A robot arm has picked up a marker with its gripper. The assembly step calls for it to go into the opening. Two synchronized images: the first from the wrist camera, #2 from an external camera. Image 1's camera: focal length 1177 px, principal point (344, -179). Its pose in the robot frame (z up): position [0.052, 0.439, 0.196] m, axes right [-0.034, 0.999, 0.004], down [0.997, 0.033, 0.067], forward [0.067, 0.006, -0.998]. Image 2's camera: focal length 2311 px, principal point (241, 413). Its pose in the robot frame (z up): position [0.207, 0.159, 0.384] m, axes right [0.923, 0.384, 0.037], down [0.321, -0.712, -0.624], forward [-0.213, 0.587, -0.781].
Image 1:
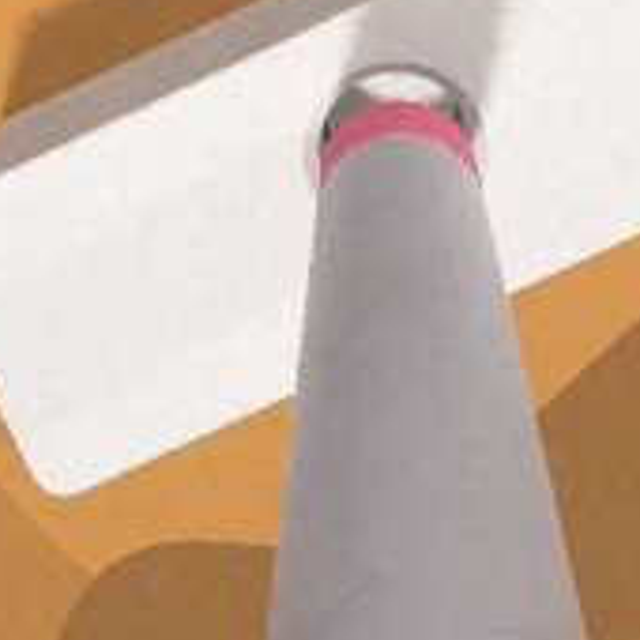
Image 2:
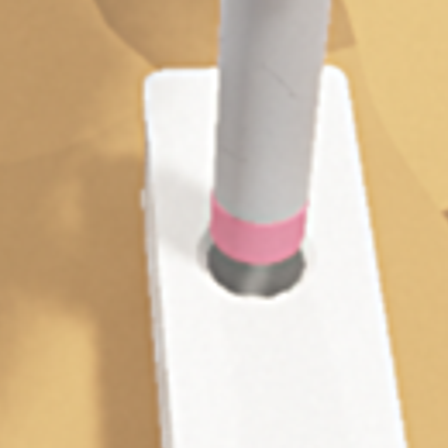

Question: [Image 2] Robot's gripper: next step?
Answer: It's lined up and straight, so slide it straight in.
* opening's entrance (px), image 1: (395, 153)
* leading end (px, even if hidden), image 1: (398, 173)
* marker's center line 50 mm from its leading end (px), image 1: (412, 418)
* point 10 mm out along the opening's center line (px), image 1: (399, 182)
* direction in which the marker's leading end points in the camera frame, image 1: [0.02, -0.09, 1.00]
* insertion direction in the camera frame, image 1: [0.00, -0.07, 1.00]
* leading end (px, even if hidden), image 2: (257, 229)
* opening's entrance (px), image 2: (256, 255)
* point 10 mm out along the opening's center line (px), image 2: (258, 219)
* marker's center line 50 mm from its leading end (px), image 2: (272, 41)
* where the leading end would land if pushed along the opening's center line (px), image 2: (256, 255)
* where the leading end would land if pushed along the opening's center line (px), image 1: (395, 152)
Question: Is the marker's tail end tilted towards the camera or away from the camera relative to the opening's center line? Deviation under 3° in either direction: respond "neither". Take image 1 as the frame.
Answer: neither
